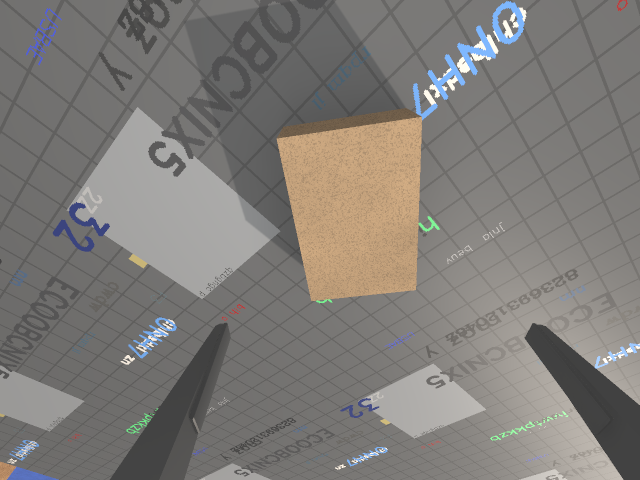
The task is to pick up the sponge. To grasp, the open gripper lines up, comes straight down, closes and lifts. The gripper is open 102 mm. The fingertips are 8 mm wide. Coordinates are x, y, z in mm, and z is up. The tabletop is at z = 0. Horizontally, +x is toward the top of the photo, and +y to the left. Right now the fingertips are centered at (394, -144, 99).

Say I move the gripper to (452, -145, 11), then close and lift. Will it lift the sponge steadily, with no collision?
No

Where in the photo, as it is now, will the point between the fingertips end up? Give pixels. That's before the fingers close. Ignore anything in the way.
(363, 109)
